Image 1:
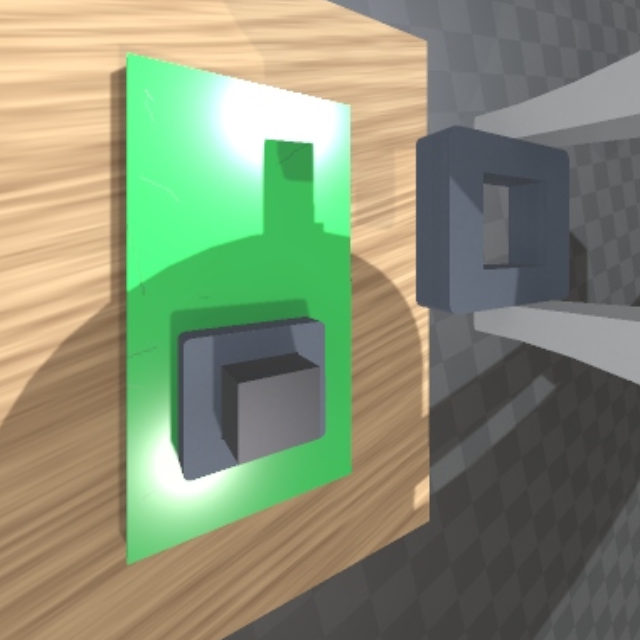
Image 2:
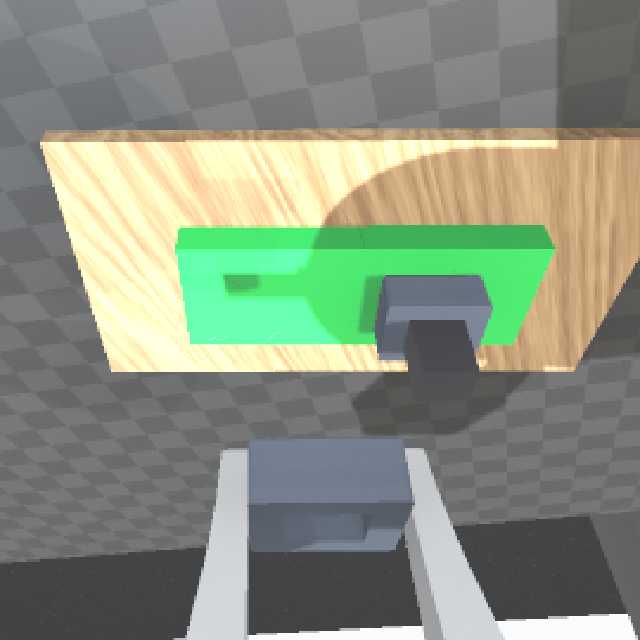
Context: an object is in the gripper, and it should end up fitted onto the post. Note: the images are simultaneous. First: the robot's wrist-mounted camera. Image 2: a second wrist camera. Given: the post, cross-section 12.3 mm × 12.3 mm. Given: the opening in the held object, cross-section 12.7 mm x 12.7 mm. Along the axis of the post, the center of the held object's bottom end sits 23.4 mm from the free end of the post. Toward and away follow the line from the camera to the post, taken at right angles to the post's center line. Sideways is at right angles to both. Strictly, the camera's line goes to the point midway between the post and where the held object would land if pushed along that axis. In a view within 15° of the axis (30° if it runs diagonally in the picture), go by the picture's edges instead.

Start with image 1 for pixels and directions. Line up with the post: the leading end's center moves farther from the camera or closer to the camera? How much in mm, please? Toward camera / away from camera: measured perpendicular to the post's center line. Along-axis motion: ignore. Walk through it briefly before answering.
Image 1: leading end at (479, 224), post at (281, 412)
Image 2: leading end at (321, 466), post at (446, 386)
Let g be the gap along the axis, d the offset away from image 1's camera, and s the offset downward in image 1
s ≈ -35.9 mm
In image 1 it looks 0.6 mm out along the axis: 0.44 g + 0.76 d + 0.48 s = 0.6
In image 2 it looks 8.5 mm out along the axis: 0.9 g - 0.34 d + 0.26 s = 8.5
Solving: g = 23.5 mm, d = 9.8 mm
Answer: 9.8 mm closer

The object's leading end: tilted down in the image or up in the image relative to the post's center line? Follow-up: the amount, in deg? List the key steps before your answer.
Leading end at (479, 224)
10 mm back along its center line: (527, 221)
If it were straight, that would be at (529, 221)
The difference has a component of 1.6 px down in the image
At about 6.94 px/mm, that's 1.6 / 6.94 = 0.2 mm
Its tail end leans asin(0.2 / 10) = 1° that way, so its leading end points up in the image
Answer: 1 degree up

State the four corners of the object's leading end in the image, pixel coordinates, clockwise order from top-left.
(414, 136), (530, 159), (530, 292), (414, 307)

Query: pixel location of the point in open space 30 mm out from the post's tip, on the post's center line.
(370, 499)

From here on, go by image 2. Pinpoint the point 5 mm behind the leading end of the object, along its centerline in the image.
(324, 503)

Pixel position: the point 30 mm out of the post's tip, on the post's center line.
(491, 563)

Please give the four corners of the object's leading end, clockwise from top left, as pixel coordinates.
(247, 437), (403, 435), (385, 490), (251, 492)

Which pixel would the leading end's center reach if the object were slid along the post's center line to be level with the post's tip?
(311, 329)

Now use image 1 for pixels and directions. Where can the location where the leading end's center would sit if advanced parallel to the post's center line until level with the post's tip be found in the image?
(399, 229)

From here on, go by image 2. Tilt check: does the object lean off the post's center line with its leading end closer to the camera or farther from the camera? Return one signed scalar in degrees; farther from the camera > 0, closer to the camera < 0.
-2

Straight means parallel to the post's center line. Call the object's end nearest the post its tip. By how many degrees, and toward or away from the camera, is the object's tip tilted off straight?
2 degrees, toward the camera.

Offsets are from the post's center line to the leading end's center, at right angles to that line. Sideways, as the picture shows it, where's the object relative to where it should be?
Too far left

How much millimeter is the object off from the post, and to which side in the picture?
25.1 mm to the left
